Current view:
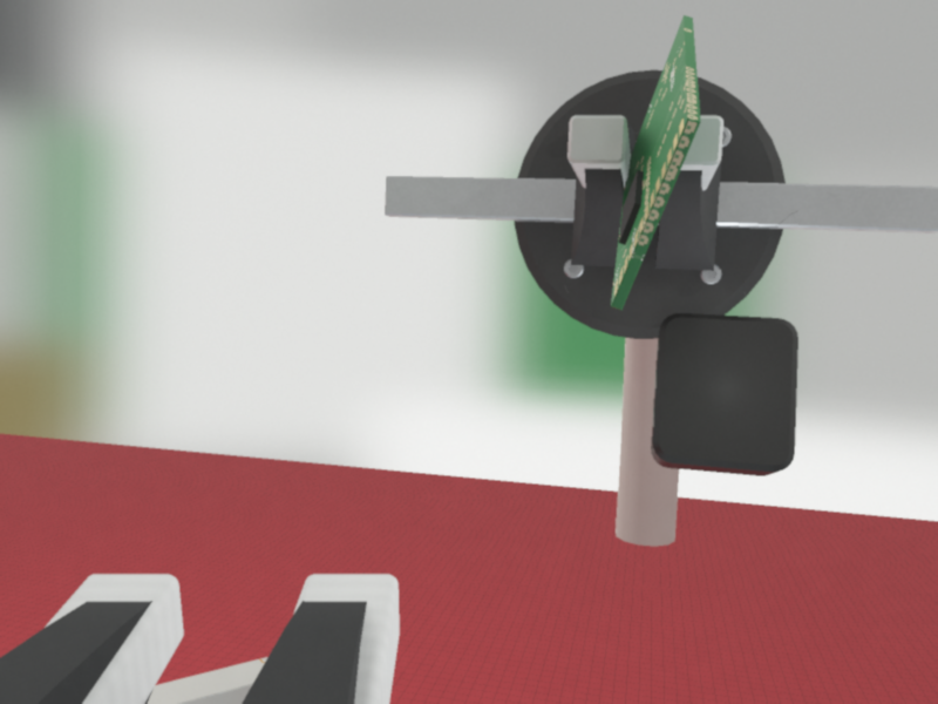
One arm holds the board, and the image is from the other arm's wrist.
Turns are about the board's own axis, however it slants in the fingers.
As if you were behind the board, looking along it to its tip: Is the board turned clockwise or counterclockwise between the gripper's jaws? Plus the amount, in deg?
Counterclockwise, 17°
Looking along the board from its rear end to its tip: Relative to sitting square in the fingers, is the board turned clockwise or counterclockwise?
Counterclockwise
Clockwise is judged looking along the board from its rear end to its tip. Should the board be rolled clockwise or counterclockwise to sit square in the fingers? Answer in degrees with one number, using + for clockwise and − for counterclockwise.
17
